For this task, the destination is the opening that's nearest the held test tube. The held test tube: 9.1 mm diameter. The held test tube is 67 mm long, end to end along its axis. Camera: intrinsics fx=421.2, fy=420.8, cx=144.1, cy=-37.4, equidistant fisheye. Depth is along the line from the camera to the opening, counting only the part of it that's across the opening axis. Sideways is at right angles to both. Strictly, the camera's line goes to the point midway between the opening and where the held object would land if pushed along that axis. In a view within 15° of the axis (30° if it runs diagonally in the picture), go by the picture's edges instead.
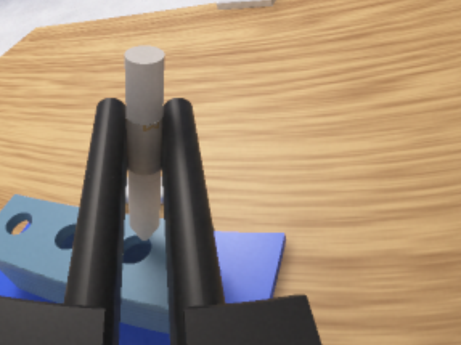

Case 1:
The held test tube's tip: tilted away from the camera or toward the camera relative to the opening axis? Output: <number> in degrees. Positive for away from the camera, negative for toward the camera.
+9
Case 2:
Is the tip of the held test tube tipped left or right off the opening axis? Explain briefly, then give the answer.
Tip at (144, 238)
50 mm back along its center line: (144, 115)
If it were straight, that would be at (76, 123)
The difference has a component of 60.9 px right
At about 3.99 px/mm, that's 60.9 / 3.99 = 15.3 mm
Its top leans asin(15.3 / 50) = 18° that way, so its tip points left
Answer: left
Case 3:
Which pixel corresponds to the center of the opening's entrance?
(133, 249)
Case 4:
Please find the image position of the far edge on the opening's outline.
(126, 238)
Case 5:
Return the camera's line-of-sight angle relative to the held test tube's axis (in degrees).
37
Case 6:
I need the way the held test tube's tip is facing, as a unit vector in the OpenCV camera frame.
[0.00, 0.97, 0.26]
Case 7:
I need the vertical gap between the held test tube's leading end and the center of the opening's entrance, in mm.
0.5
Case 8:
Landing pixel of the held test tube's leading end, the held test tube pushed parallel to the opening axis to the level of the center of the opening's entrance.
(145, 239)
